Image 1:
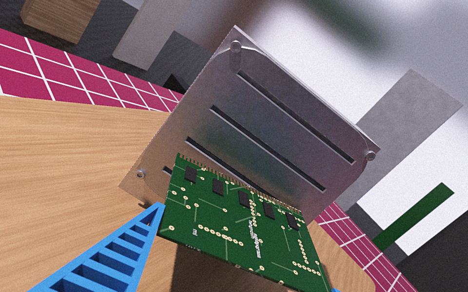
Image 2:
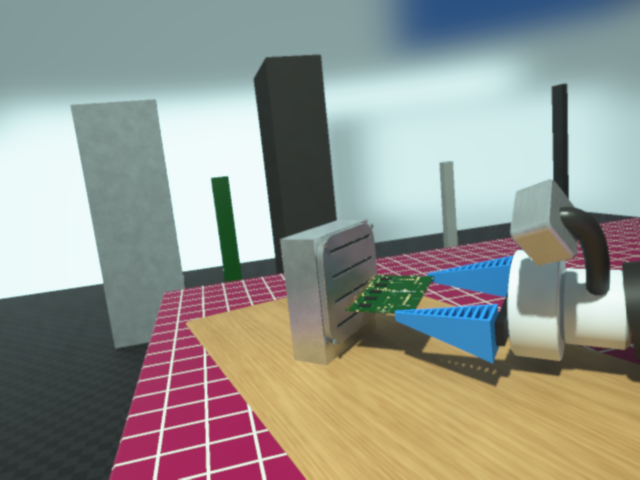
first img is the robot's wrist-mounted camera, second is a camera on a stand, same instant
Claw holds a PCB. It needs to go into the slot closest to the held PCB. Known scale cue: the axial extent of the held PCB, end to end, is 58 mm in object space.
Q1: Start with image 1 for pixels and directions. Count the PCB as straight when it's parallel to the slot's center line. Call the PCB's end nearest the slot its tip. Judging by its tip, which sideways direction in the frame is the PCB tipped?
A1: Left

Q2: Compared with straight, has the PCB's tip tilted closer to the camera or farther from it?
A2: Closer to the camera.

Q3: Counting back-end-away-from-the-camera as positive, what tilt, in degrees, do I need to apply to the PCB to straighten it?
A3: -3 degrees

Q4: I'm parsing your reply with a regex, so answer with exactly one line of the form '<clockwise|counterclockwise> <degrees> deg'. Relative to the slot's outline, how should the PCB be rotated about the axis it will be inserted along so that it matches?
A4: clockwise 7 deg

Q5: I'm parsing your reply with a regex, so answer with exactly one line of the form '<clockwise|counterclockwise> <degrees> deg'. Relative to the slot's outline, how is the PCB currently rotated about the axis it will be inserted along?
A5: counterclockwise 7 deg

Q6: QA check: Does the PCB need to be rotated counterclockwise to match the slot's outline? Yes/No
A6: No

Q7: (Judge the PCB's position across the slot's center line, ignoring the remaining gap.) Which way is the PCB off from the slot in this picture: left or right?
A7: left

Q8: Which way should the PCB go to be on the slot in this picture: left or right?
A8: right

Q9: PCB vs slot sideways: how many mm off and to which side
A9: 1.5 mm, left
